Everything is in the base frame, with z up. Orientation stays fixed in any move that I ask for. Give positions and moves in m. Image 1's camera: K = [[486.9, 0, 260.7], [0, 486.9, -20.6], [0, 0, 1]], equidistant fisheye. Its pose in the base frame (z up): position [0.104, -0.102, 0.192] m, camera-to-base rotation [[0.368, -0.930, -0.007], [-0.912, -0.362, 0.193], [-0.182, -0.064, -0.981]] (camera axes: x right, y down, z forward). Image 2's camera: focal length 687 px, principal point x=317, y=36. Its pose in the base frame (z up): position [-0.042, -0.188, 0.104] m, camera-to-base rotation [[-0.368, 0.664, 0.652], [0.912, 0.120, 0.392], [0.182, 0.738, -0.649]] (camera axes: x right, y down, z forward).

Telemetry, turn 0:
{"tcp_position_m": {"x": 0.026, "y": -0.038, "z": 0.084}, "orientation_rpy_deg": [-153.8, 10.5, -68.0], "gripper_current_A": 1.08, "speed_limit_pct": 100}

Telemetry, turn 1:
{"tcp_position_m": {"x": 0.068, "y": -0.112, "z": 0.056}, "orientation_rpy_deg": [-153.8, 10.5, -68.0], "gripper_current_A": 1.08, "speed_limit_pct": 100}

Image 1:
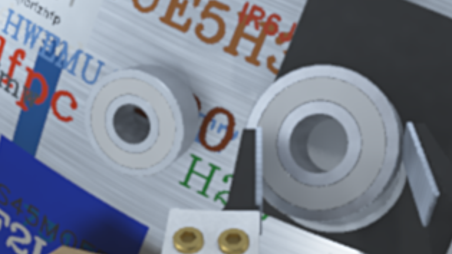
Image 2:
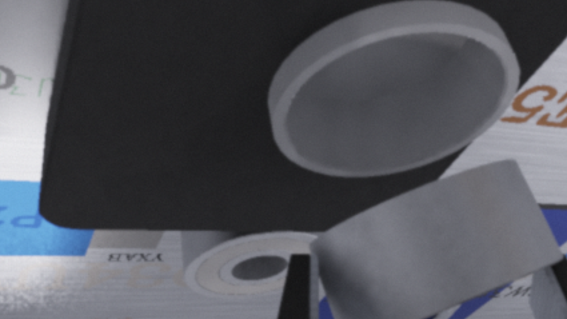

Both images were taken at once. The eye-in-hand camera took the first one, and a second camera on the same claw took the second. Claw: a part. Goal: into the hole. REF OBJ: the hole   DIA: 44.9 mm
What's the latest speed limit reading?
100%
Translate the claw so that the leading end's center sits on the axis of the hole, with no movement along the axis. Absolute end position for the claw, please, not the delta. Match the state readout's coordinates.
{"x": 0.057, "y": -0.117, "z": 0.056}
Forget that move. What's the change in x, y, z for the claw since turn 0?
{"x": 0.042, "y": -0.074, "z": -0.028}
